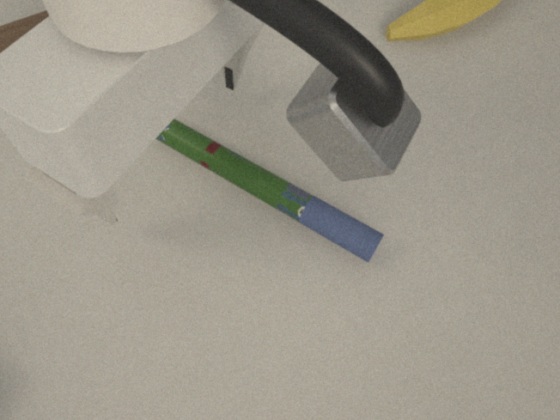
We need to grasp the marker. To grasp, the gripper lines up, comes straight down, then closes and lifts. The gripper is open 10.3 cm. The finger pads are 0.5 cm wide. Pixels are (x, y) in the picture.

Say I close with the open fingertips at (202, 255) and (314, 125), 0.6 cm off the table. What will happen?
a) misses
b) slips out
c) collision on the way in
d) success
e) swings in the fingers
d
